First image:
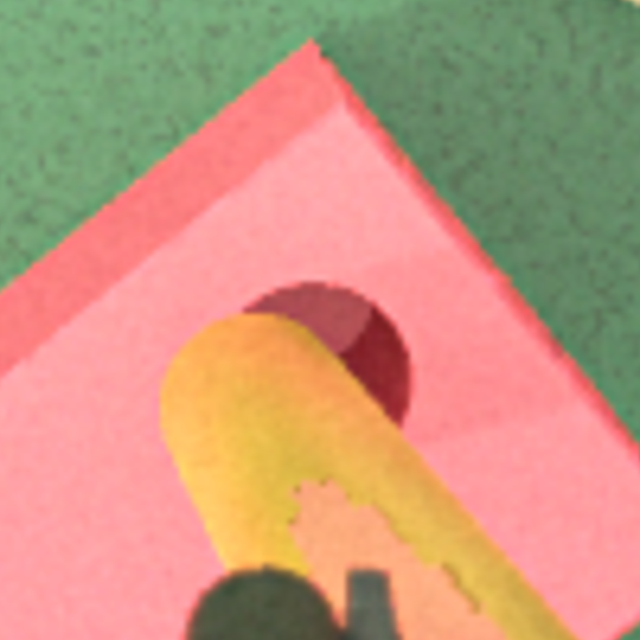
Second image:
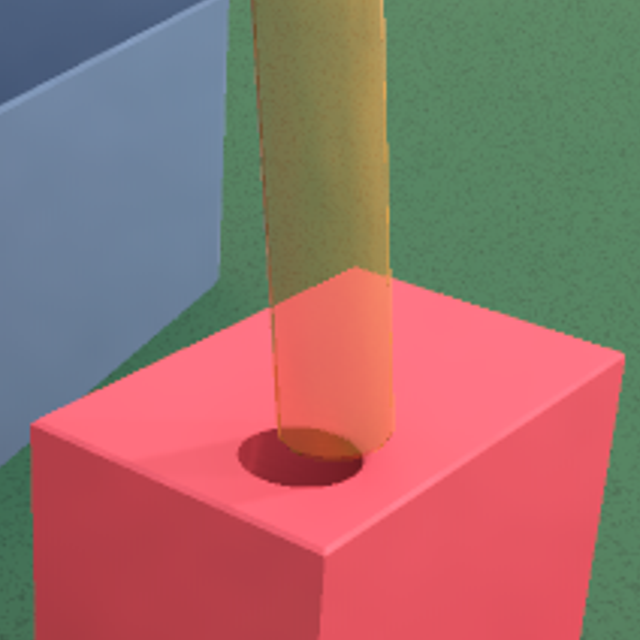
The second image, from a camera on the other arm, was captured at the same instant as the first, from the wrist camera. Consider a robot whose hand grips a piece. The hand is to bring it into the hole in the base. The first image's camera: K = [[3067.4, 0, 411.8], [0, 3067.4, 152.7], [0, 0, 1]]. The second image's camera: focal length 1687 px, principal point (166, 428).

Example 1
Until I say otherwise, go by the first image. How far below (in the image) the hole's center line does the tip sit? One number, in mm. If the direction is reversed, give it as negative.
1.2

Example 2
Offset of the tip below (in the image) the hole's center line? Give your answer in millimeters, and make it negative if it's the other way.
1.2
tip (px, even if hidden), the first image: (251, 403)
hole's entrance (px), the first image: (312, 382)
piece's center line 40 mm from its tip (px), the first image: (333, 529)
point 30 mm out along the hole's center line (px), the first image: (329, 464)
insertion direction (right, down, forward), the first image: [-0.07, -0.10, 0.99]
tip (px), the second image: (335, 435)
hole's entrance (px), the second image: (300, 456)
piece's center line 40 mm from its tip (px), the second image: (321, 103)
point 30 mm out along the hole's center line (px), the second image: (315, 212)
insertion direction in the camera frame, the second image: [-0.02, 0.88, 0.47]
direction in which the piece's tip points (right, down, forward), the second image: [0.09, 0.88, 0.48]
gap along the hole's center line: 1.8 mm
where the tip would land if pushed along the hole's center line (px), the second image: (334, 448)
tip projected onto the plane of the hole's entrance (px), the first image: (251, 399)
